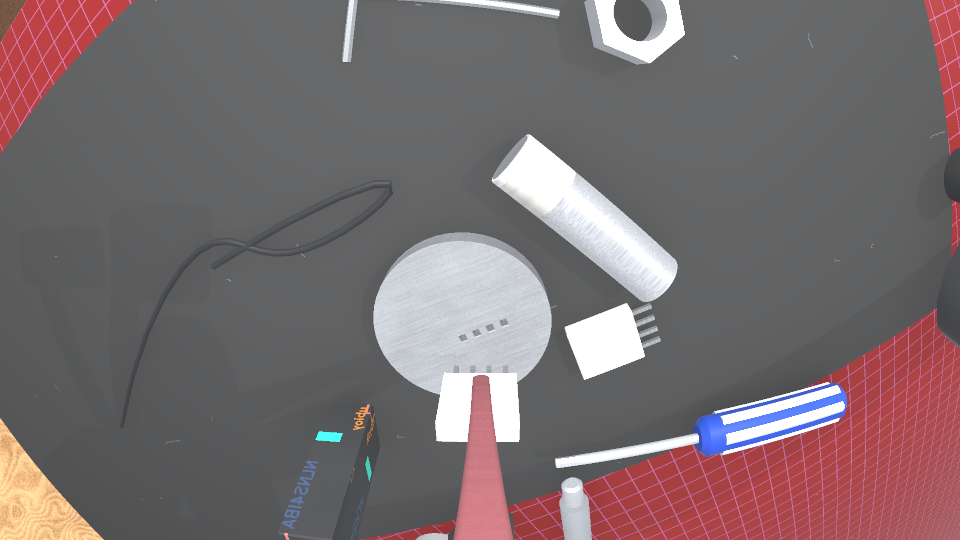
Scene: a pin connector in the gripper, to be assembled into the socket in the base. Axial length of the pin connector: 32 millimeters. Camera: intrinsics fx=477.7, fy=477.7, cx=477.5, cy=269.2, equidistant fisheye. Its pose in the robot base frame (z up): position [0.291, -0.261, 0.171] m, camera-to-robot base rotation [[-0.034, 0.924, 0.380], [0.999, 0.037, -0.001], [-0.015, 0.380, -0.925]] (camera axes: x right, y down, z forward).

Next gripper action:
Tilt the pin connector's back end 2.2° to the far side, pivoting on its leading end. Twist it 23.0° counterclockwise, as seen from its back end. Shift the pin connector 0.6 mm right and 3.0 mm to the near side. Then slide it straight in.
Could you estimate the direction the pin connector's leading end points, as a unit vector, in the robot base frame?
[0.04, 0.02, -1.00]
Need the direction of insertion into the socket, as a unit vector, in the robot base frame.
[0.00, 0.00, -1.00]
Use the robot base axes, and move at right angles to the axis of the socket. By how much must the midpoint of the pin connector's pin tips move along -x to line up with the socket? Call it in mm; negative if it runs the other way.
3.0
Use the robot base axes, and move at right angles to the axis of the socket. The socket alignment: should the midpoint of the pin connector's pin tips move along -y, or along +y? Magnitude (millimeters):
0.5 mm +y
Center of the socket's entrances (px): (483, 330)
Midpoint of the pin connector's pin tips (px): (481, 367)
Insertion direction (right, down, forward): [0.02, -0.38, 0.93]
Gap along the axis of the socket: 18.0 mm
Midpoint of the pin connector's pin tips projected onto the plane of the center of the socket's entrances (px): (481, 338)
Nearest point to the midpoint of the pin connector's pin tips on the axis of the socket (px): (483, 359)
